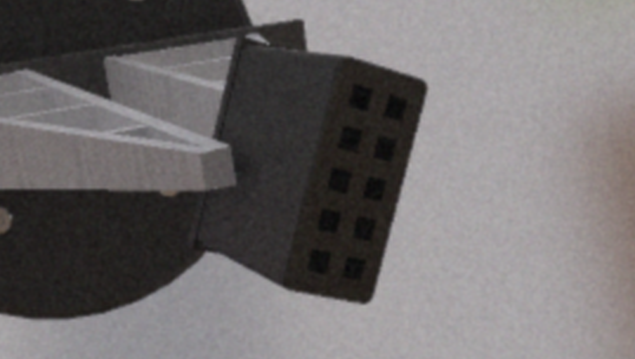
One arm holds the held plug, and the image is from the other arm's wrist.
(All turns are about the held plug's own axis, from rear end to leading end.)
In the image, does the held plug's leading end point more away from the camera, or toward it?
toward
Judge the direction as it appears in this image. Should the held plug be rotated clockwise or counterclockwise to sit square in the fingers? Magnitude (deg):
counterclockwise, 24 degrees
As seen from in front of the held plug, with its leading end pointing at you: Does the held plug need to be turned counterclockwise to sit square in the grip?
yes
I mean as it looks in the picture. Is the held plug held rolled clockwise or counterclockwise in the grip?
clockwise
